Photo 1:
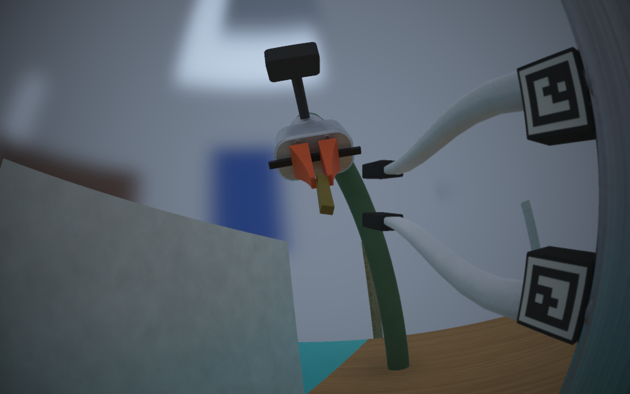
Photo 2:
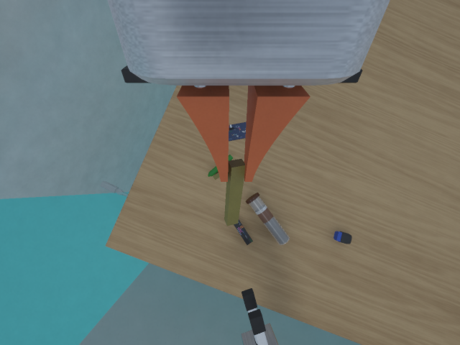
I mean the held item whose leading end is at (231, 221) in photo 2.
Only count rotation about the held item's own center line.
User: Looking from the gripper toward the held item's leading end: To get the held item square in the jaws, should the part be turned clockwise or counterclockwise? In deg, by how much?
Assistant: 18° clockwise
